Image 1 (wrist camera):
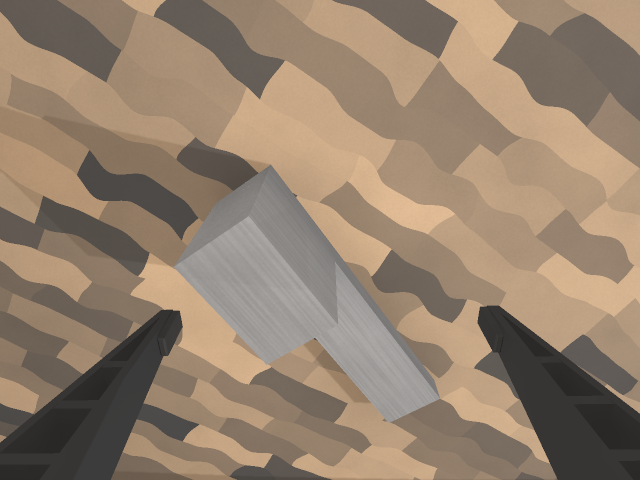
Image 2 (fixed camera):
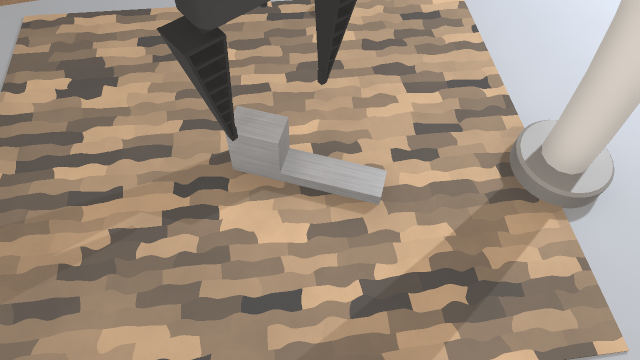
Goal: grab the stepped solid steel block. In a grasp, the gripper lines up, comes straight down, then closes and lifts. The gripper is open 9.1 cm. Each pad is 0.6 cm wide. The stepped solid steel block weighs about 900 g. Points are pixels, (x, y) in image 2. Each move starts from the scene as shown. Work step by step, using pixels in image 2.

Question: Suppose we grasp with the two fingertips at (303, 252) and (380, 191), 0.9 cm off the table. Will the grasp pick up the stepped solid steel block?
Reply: Way in: a finger hits the stepped solid steel block at (382, 190).
Answer: No

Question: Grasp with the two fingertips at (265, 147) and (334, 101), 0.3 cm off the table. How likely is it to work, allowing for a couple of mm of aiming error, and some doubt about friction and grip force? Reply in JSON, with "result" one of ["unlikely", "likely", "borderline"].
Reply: Way in: a finger hits the stepped solid steel block at (261, 112).
Answer: {"result": "unlikely"}

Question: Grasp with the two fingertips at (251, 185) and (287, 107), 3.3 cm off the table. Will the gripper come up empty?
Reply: Way in: clear.
The fingers overlap it by 2.4 cm from their tips.
Width at the pads: 2.9 cm
Once gripped, the pads press on it head-on.
Weight: about 900 g
Center of mass: (283, 154), 1.1 cm horizontally from the middle of where it's gripped
The pads can hold that.
Answer: No.

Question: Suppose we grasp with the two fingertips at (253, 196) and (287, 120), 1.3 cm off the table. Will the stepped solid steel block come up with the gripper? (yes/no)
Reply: Way in: clear.
The fingers overlap it by 4.4 cm from their tips.
Width at the pads: 2.9 cm
Once gripped, the pads press on it head-on.
Weight: about 900 g
Center of mass: (283, 154), 1.2 cm horizontally from the middle of where it's gripped
The pads can hold that.
Answer: yes

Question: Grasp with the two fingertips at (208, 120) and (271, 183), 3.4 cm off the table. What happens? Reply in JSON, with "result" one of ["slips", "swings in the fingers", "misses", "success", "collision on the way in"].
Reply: Way in: clear.
The fingers overlap it by 2.3 cm from their tips.
They meet a corner or a slope.
That's too steep for friction to hold.
Answer: {"result": "slips"}

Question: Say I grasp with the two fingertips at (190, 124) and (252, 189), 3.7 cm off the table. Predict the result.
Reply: Way in: clear.
Between the pads: nothing. They close 0.8 cm to the side of it.
Answer: The fingers miss it, and close on air.
